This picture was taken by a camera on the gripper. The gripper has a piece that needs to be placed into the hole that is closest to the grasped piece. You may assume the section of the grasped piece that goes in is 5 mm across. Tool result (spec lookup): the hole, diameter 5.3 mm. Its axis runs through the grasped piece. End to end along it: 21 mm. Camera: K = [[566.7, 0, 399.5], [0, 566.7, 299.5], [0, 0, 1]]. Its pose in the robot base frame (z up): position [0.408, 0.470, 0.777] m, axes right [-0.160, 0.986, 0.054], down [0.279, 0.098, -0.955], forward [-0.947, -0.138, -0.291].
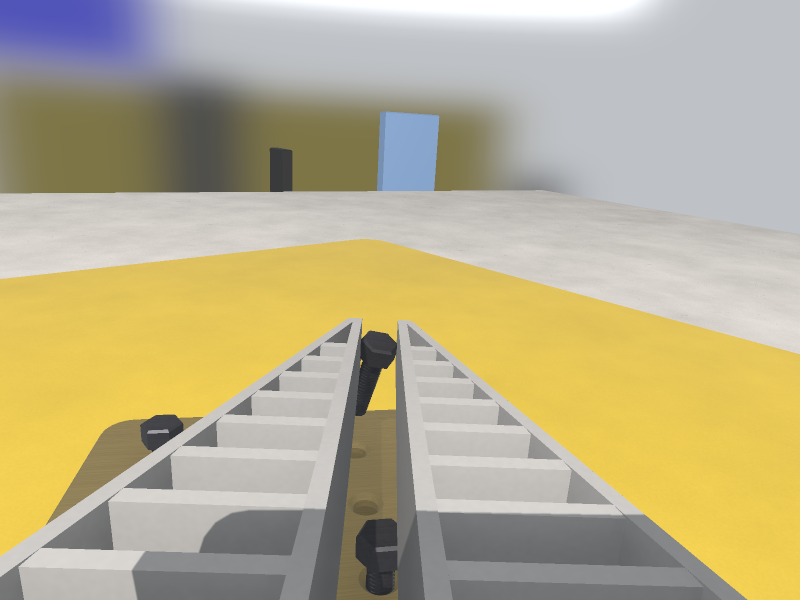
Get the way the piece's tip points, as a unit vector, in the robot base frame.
[-0.18, -0.28, -0.94]

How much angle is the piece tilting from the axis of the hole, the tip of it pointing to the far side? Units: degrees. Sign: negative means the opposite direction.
14

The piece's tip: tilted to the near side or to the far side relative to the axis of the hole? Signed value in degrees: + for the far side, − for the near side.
14

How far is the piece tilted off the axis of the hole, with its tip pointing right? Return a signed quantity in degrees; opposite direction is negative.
-14

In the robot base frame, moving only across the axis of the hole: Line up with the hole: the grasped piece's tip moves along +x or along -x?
+x

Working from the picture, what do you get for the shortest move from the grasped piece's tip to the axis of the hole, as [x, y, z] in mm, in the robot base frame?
[2.9, 0.7, 0.0]

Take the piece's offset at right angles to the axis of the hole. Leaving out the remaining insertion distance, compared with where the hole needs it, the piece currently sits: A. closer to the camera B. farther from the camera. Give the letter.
B

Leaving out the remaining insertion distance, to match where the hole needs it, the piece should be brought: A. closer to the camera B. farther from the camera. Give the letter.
A
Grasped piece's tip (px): (356, 409)
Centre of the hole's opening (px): (355, 449)
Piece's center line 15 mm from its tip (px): (373, 361)
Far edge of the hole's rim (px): (355, 443)
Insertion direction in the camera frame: [-0.05, 0.96, 0.29]
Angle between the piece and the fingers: 77°
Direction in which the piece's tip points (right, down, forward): [-0.30, 0.82, 0.49]
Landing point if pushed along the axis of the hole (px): (355, 443)
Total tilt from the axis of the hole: 20°
